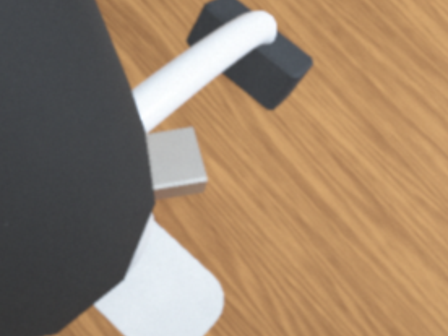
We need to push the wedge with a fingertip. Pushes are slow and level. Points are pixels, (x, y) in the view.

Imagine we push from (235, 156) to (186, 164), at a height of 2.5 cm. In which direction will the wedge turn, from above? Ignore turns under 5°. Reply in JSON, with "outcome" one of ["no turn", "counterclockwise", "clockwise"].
{"outcome": "no turn"}
